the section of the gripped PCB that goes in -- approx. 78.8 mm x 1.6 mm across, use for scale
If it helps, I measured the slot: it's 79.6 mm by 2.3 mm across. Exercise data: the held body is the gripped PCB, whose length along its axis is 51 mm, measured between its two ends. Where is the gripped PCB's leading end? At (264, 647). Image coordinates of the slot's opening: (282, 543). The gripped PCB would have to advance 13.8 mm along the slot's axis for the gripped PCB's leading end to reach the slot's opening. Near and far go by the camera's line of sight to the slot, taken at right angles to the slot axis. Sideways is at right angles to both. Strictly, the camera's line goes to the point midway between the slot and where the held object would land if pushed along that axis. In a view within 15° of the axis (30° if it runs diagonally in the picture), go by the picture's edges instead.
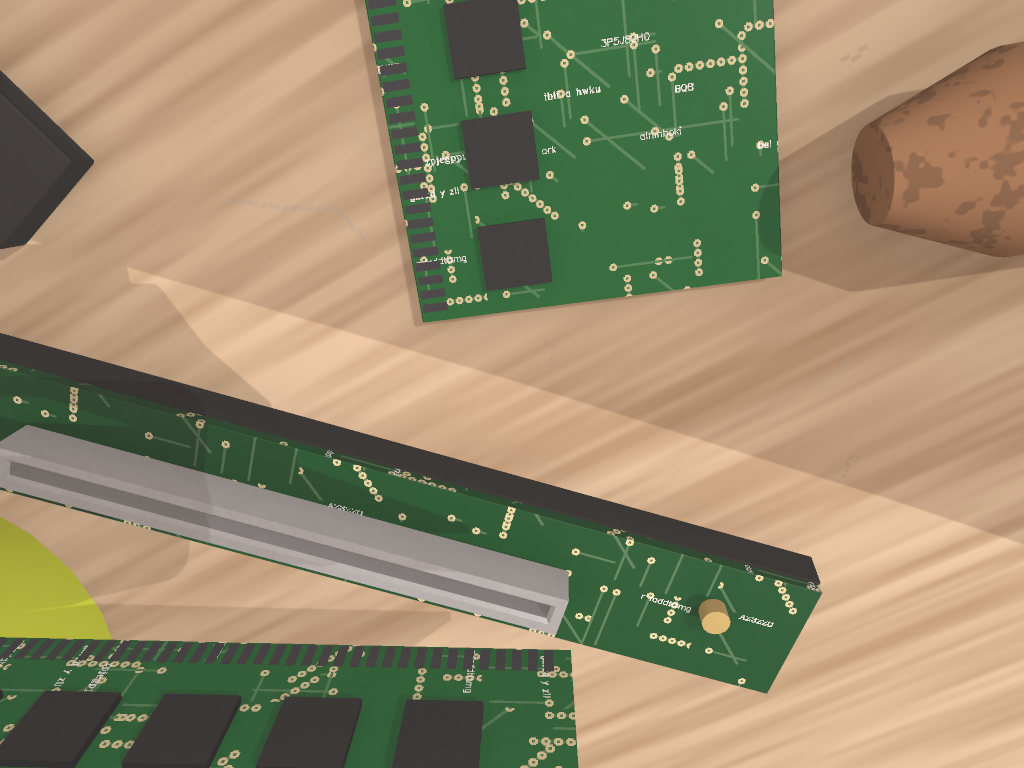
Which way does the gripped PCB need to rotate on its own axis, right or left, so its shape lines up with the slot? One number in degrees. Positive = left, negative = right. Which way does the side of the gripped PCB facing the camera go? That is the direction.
-15.4

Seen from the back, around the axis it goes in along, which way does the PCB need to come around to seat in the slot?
Clockwise

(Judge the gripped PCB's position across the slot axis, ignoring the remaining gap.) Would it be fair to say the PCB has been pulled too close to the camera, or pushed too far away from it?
pushed

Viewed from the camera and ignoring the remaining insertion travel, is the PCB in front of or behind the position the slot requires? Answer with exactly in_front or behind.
behind

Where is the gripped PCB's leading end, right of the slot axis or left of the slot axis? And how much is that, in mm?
4.8 mm right

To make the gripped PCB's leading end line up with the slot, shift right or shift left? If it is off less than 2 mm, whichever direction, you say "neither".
left

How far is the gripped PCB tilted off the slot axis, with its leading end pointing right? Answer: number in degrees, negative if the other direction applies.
-1.1

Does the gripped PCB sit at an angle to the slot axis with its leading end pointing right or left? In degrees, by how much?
1.1 degrees left

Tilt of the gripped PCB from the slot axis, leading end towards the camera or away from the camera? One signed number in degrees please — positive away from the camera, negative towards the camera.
1.9
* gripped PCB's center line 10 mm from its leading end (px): (234, 707)
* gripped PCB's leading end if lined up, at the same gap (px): (243, 607)
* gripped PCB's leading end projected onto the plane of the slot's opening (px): (300, 579)
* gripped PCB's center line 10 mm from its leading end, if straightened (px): (231, 708)
